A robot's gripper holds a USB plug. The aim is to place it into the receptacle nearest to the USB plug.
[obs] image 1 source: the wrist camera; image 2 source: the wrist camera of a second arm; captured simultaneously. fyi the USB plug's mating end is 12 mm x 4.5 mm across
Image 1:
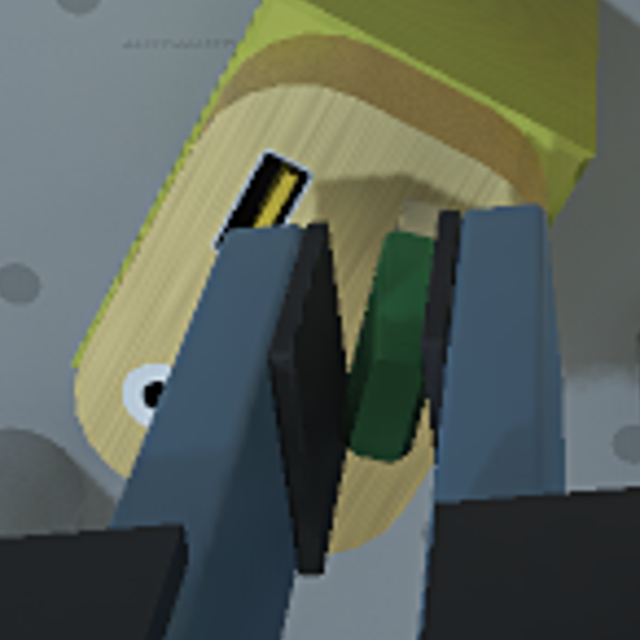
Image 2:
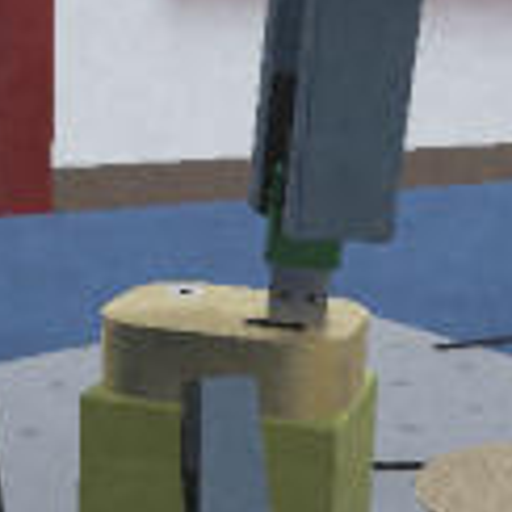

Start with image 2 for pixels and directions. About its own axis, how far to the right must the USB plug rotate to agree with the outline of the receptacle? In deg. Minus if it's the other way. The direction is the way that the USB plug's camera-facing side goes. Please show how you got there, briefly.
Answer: Across its leading end, its midline runs from [265, 318] to [324, 324]
Matched to the receptacle, that would run from [266, 316] to [323, 326]
So it's rolled about 14° to the right
So: -14

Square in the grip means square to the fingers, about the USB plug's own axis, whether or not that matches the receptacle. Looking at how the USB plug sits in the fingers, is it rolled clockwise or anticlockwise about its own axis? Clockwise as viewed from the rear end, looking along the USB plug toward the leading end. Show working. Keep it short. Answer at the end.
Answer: Across its leading end, its midline runs from [265, 318] to [324, 324]
Square in the fingers, that would run from [267, 321] to [322, 321]
So it's rolled about 20° clockwise
So: clockwise

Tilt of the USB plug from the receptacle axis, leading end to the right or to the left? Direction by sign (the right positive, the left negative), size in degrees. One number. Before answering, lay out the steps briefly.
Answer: Leading end at [295, 321]
10 mm back along its center line: [300, 273]
If it were straight, that would be at [297, 273]
The difference has a component of 3.0 px to the right
At about 5.0 px/mm, that's 3.0 / 5.0 = 0.6 mm
Its rear end leans asin(0.6 / 10) = 3° that way, so its leading end points to the left
So: -3

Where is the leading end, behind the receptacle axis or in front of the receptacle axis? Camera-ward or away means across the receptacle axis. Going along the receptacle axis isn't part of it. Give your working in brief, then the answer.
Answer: Image 2: leading end at [295, 321], receptacle at [274, 324]
Image 1: leading end at [411, 253], receptacle at [414, 288]
Let g be the gap along the axis, d the offset away from image 2's camera, and s the offset to the right in image 2
s ≈ 4.2 mm
In image 2 it looks 0.8 mm out along the axis: 0.96 g + 0.26 d = 0.8
In image 1 it looks -1.0 mm across the axis (right is positive): -1.0 d + 0.05 s = -1.0
Solving: g = 0.5 mm, d = 1.2 mm
So: behind
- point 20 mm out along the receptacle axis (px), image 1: [394, 382]
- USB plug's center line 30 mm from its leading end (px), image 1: [390, 382]
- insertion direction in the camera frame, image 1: [0.03, -0.35, 0.94]
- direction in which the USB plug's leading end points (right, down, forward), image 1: [0.00, -0.30, 0.95]
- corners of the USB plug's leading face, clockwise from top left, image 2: [266, 315], [324, 321], [324, 327], [265, 321]
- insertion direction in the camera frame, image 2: [-0.03, 0.97, 0.24]
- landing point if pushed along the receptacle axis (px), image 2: [295, 324]
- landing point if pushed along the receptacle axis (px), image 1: [412, 251]
